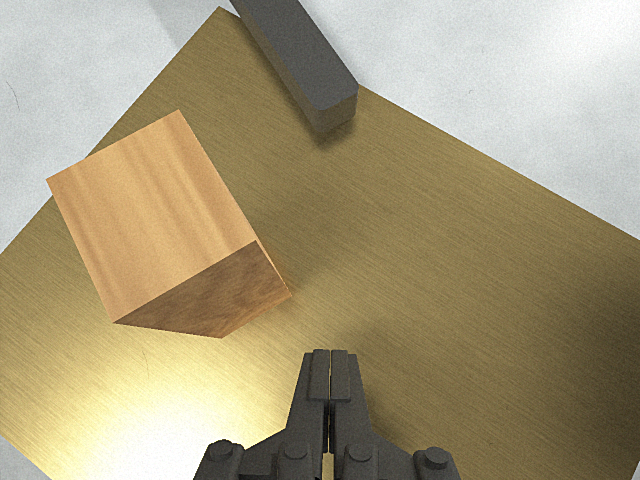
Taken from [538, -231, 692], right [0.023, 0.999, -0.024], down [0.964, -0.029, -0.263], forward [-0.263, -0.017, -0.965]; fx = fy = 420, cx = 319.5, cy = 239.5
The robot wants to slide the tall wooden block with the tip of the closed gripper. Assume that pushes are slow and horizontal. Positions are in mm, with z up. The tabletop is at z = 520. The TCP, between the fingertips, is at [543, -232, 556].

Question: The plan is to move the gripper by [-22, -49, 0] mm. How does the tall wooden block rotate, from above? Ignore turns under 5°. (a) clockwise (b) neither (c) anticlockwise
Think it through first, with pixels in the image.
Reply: The push goes from [329, 373] to [178, 305].
In the image, it goes mostly left.
The center of mass is at [205, 255]. Projected to the push's height, it's at [212, 260].
The push's line passes below the center of mass.
Pushing left, below the center of mass, turns it clockwise.
Answer: a

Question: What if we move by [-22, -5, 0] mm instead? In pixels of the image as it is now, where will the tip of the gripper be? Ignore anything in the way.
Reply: [311, 301]
